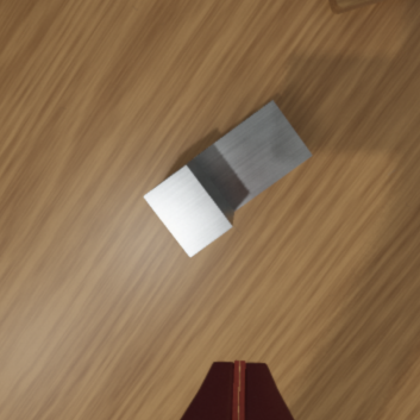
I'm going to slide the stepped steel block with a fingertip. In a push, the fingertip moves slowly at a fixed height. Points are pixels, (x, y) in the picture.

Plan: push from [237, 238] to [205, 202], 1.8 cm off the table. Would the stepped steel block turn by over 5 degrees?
Yes.
